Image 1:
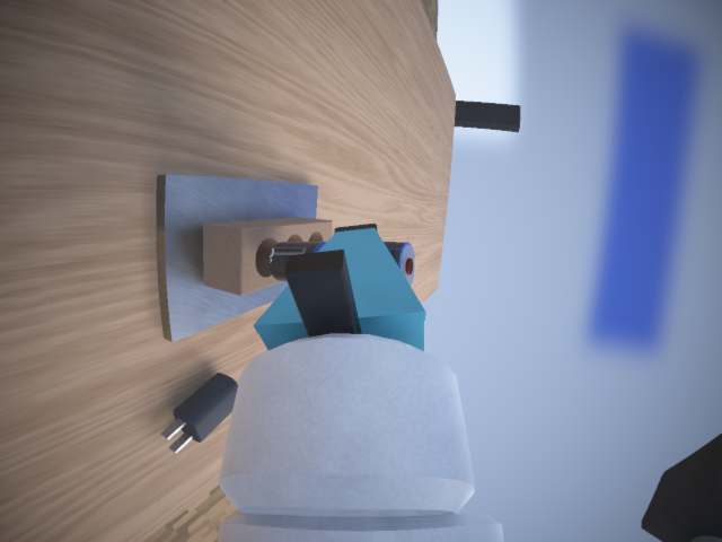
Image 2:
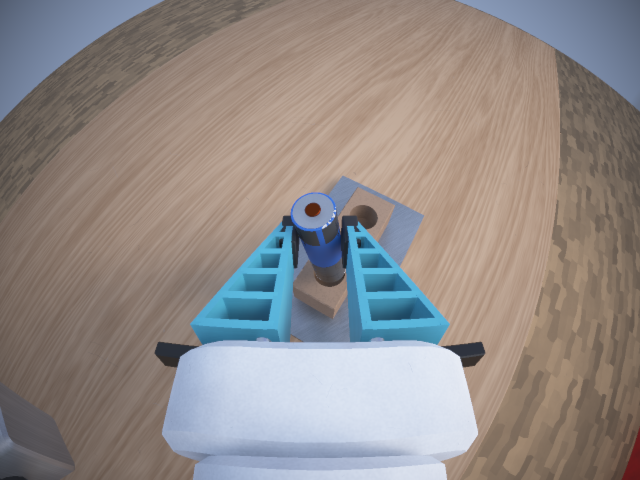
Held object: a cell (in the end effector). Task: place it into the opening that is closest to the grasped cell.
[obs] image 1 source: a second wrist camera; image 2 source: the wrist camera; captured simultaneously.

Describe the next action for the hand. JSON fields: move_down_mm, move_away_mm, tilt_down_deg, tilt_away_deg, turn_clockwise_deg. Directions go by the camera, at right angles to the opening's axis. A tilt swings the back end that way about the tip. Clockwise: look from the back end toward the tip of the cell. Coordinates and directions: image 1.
{"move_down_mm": -0.8, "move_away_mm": 0.4, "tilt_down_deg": 6, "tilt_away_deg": 6, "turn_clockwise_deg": 0}
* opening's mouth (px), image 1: (268, 257)
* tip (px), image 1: (281, 261)
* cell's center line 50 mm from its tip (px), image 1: (366, 264)
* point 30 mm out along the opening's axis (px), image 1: (314, 265)
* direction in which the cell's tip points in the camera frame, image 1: [-0.89, -0.04, 0.45]
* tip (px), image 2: (330, 267)
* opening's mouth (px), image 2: (329, 271)
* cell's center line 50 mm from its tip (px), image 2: (319, 231)
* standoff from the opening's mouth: 9.8 mm
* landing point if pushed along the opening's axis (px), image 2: (329, 273)
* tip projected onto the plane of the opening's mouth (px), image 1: (267, 259)

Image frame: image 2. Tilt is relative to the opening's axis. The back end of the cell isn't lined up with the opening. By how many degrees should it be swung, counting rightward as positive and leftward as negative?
+8°

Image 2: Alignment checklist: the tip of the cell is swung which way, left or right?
right
